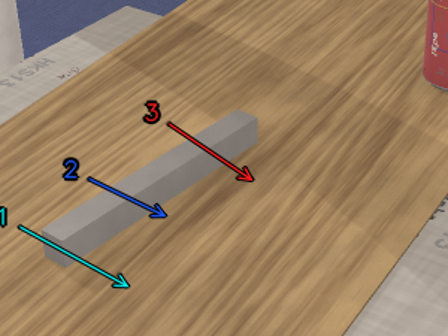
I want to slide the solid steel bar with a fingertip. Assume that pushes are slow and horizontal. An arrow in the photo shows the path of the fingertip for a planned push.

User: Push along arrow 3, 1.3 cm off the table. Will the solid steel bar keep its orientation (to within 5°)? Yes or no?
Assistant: No
